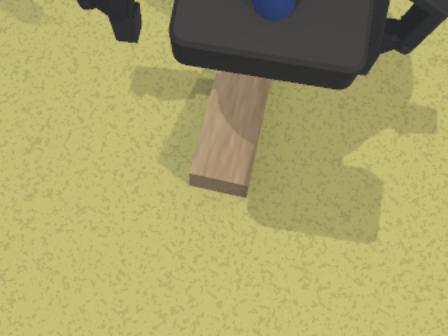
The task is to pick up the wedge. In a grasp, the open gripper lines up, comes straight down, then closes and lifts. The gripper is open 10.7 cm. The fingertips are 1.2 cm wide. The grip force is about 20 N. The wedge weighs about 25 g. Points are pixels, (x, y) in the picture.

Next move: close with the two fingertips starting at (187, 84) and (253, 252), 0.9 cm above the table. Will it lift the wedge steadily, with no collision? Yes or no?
No
